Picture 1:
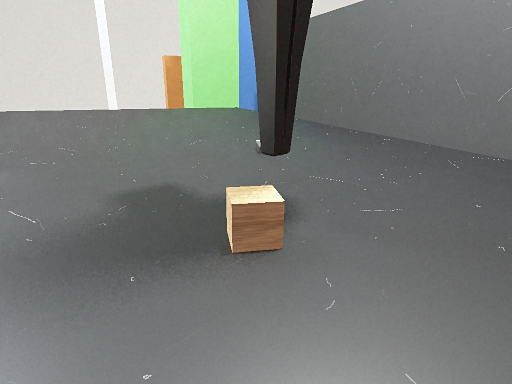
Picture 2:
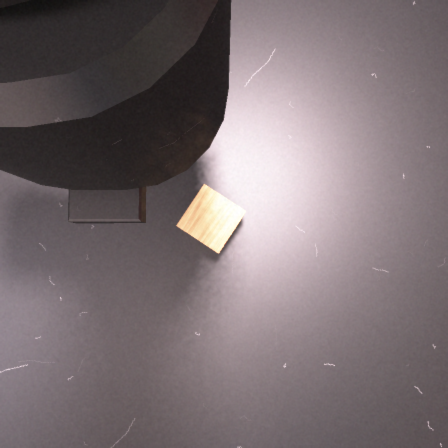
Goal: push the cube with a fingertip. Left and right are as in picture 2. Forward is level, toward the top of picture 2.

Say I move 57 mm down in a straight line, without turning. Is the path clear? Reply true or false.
false
